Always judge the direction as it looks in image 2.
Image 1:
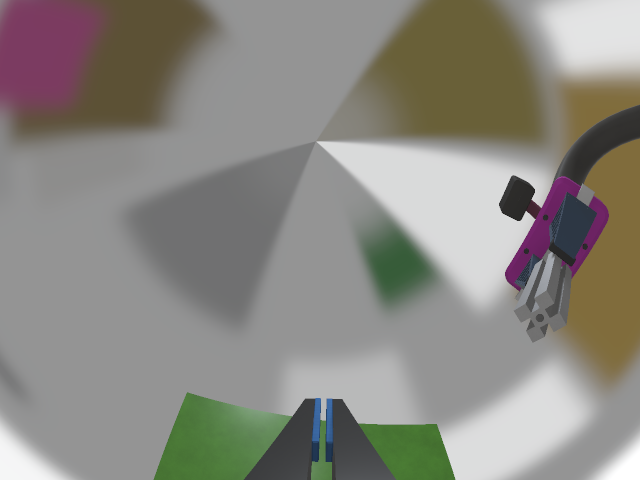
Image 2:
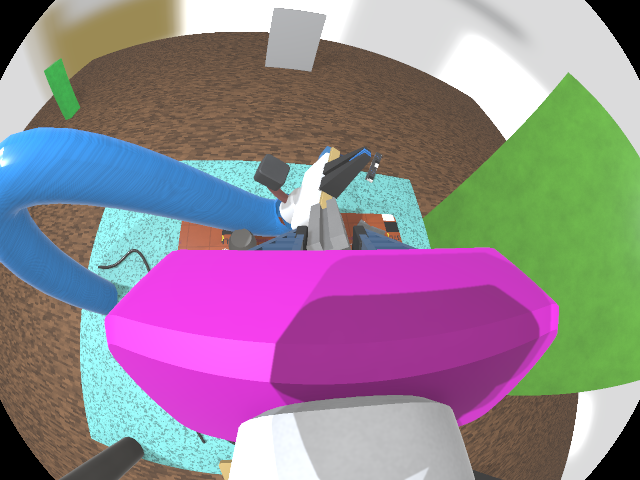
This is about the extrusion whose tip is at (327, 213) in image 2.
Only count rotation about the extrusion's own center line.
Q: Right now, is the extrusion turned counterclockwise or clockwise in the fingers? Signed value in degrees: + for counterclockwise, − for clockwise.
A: 20
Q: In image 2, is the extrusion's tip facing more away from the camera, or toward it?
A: away
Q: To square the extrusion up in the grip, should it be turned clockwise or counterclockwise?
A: clockwise
